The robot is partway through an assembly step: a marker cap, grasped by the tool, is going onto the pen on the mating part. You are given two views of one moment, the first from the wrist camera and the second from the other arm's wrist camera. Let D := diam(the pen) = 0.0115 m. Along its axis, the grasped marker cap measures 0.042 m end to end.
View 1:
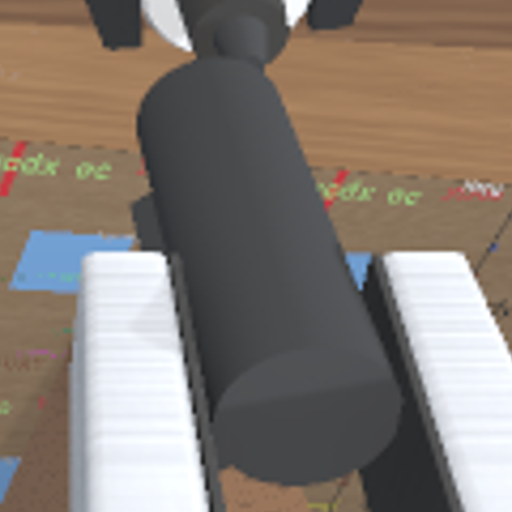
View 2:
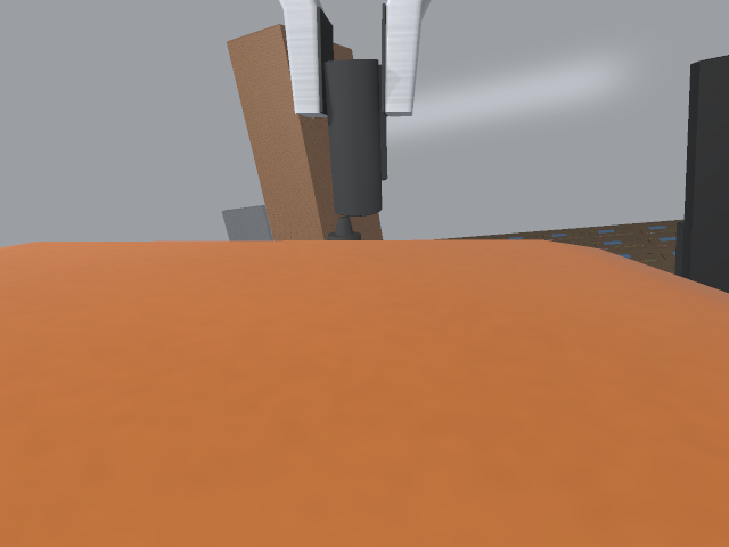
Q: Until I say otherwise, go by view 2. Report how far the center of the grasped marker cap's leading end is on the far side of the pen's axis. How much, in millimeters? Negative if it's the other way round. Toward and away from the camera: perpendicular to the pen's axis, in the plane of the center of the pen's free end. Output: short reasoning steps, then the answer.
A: View 2: leading end at (358, 210), pen at (344, 217)
View 1: leading end at (208, 117), pen at (248, 68)
Let g be the gap along the axis, d the offset away from view 2's camera, and s the offset to the right in view 2
s ≈ 4.5 mm
In view 2 it looks 2.2 mm out along the axis: 0.99 g + 0.15 d = 2.2
In view 1 it looks 4.0 mm out along the axis: 0.67 g + 0.73 d - 0.13 s = 4.0
Solving: g = 1.5 mm, d = 4.9 mm
Answer: 4.9
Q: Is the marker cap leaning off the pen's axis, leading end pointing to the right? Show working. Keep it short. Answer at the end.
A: Leading end at (358, 210)
30 mm back along its center line: (353, 109)
If it were straight, that would be at (357, 109)
The difference has a component of 4.3 px to the left
At about 3.4 px/mm, that's 4.3 / 3.4 = 1.3 mm
Its tail end leans asin(1.3 / 30) = 2° that way, so its leading end points to the right
Answer: yes
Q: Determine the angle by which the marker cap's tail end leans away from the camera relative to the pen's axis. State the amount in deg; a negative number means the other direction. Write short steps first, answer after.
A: If it were straight, the marker cap would be seen about 82° from end-on
It's seen about 75° from end-on
Its tail end leans 82 - 75 = 7° nearer to the camera, so its leading end points further from the camera
Answer: -7
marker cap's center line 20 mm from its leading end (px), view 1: (248, 240)
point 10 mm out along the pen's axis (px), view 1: (266, 135)
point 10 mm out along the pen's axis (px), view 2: (343, 184)
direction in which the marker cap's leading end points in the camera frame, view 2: [0.04, 0.92, 0.40]
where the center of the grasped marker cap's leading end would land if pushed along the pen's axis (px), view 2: (358, 214)
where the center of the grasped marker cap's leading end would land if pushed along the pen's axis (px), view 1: (206, 107)
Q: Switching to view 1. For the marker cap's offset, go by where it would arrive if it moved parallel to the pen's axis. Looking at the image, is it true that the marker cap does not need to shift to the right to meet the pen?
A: No
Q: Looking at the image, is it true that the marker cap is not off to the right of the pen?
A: Yes
